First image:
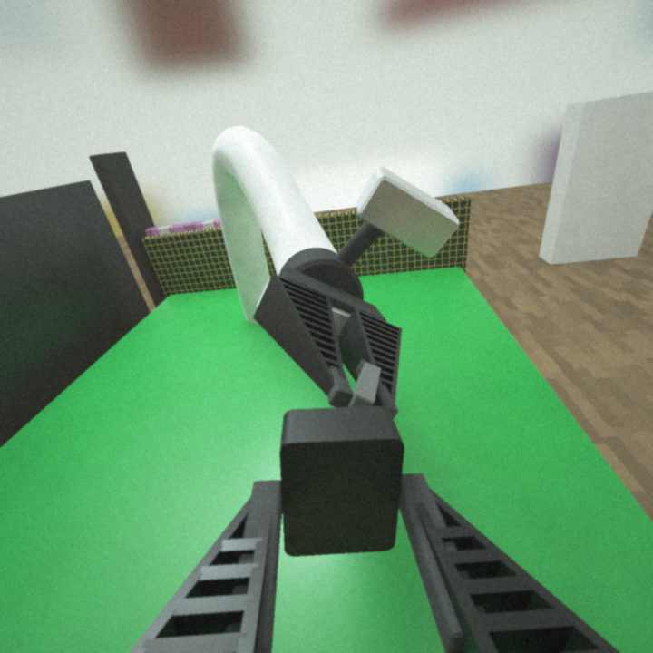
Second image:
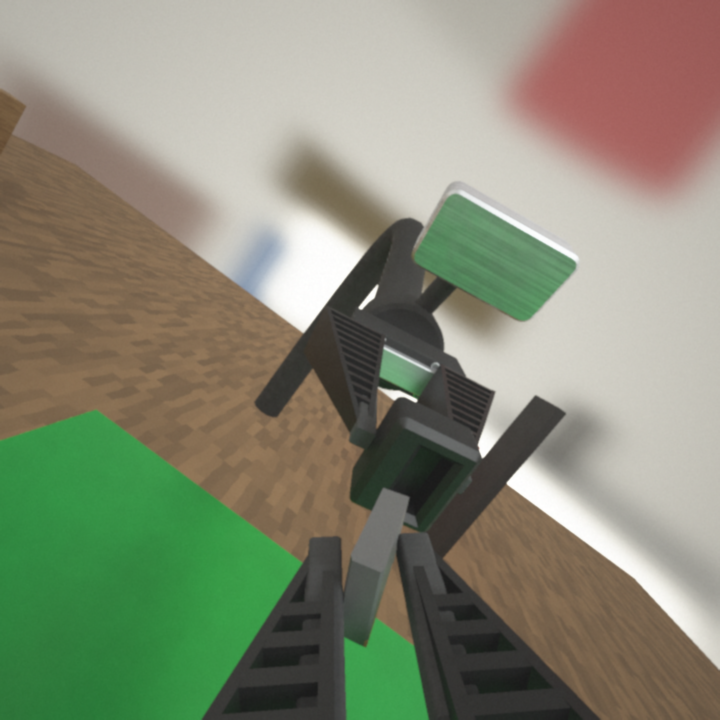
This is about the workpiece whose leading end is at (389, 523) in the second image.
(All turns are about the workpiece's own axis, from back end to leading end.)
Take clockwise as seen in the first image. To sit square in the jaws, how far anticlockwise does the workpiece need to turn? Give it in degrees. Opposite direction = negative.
-10

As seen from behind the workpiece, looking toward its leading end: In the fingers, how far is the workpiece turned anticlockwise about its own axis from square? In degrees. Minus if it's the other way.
-10

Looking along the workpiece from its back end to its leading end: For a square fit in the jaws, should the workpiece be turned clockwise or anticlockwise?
Anticlockwise

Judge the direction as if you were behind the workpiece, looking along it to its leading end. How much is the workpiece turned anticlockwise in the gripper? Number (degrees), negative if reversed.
-10
